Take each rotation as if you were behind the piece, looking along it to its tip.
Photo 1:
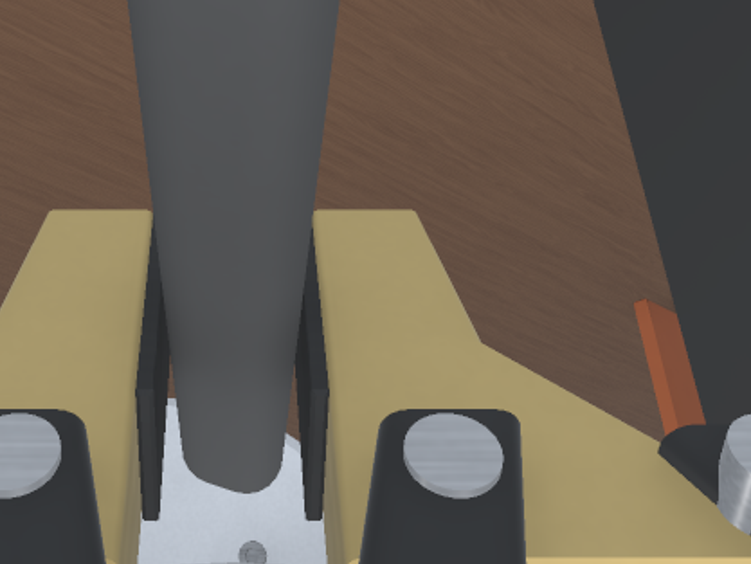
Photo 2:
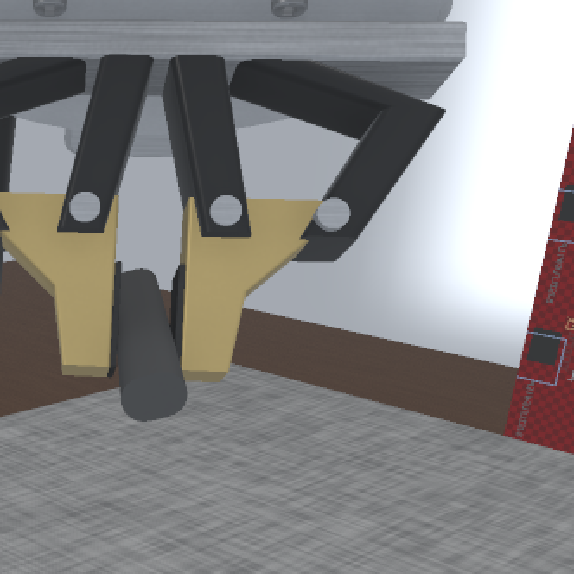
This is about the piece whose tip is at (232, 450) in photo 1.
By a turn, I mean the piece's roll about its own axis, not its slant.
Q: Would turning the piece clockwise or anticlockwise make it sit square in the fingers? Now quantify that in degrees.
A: Anticlockwise, 18°

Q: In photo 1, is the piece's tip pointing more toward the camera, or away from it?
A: Away
